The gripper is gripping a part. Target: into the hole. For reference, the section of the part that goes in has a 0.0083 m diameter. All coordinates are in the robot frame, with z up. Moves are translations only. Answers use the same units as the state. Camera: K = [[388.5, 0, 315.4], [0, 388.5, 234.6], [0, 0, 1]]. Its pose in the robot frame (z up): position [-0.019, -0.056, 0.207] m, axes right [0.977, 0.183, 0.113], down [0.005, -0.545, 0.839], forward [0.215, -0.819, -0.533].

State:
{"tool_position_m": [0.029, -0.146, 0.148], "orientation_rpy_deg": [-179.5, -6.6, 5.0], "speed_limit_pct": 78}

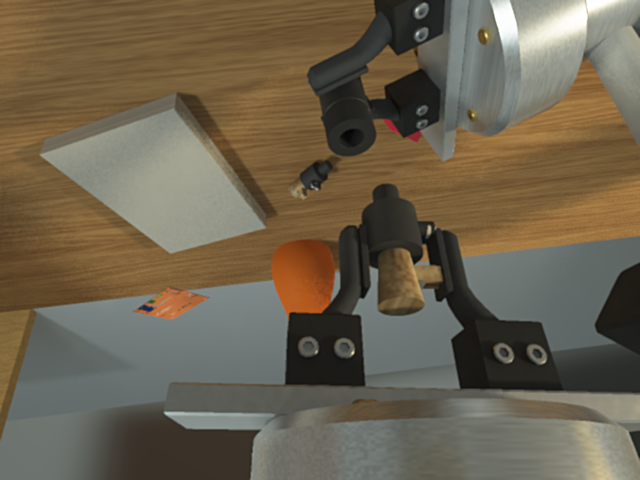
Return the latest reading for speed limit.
78%
